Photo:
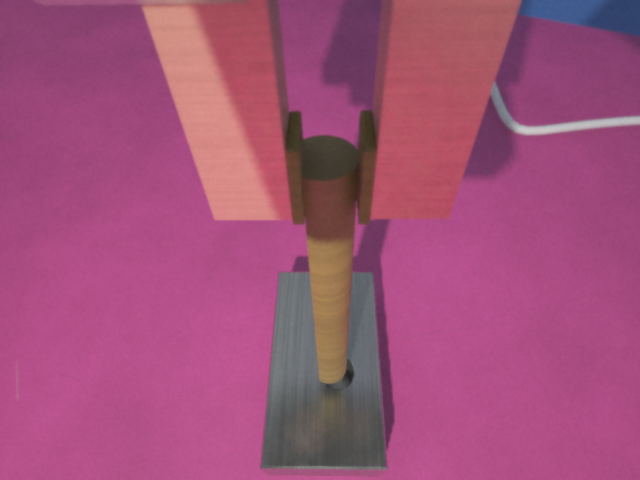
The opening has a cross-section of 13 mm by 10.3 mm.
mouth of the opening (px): (336, 371)
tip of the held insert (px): (329, 366)
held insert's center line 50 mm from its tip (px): (327, 292)
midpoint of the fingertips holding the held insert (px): (331, 204)
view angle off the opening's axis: 17.7°
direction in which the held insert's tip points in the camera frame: [0.02, 0.62, 0.78]
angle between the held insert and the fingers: 1.0°
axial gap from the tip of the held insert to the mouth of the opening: 9 mm
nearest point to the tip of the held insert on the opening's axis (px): (337, 363)
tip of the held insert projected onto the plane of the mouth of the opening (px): (329, 374)

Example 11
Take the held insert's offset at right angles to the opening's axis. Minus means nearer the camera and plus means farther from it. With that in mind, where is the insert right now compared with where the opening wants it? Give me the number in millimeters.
-1 mm

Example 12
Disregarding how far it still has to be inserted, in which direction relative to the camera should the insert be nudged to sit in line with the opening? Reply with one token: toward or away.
away

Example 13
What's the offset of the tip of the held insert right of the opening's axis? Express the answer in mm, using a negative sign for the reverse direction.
-3

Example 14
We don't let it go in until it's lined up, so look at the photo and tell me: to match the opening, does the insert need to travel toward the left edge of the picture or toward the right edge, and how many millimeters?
Toward the right edge, 3 mm

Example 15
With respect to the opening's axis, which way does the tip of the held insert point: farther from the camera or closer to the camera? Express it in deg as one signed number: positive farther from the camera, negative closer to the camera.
-3.0

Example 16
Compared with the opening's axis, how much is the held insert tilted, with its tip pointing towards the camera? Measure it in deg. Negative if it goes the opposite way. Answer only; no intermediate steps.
3.0

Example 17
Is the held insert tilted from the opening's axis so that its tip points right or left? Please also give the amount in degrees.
right, 0.2°
